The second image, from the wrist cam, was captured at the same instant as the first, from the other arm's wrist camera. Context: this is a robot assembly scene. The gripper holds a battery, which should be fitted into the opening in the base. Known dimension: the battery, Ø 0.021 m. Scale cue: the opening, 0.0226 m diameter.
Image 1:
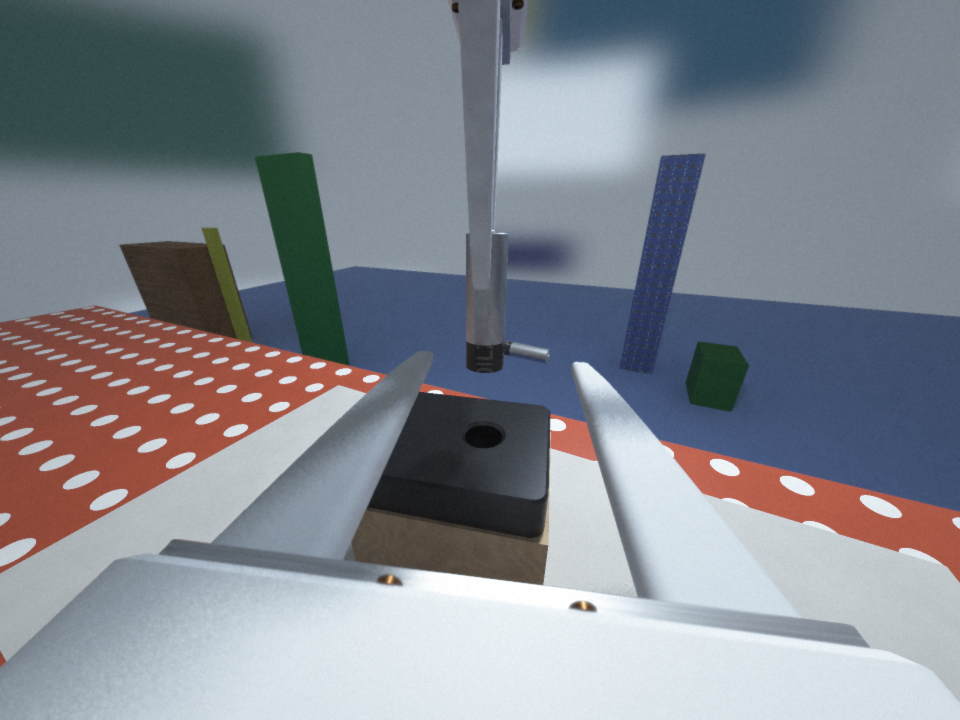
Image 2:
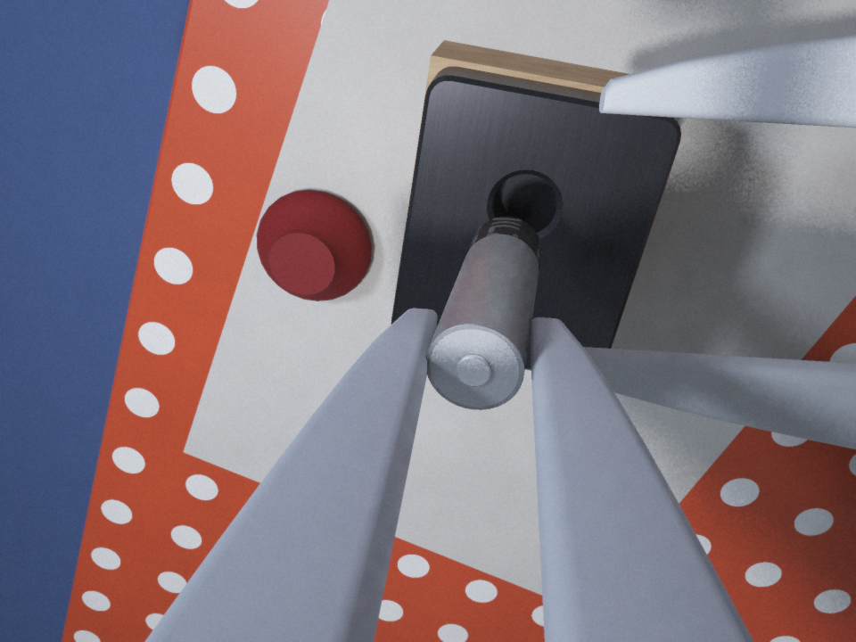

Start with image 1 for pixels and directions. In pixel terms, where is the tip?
[484, 366]
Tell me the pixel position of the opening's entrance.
[483, 433]
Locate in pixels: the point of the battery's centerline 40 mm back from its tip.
[486, 294]
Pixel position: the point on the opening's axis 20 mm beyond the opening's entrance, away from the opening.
[483, 405]
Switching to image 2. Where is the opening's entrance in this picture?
[524, 207]
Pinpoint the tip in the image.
[506, 249]
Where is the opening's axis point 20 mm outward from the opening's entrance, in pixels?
[525, 226]
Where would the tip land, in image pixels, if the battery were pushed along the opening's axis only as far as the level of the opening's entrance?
[506, 206]
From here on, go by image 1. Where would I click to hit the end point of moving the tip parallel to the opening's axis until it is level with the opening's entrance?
[484, 427]
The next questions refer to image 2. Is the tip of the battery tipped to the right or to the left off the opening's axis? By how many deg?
Right, 5°
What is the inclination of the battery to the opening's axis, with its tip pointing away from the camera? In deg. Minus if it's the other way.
1
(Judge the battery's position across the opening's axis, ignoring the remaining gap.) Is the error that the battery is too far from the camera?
No
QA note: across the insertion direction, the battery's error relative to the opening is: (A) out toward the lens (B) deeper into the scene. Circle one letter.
A
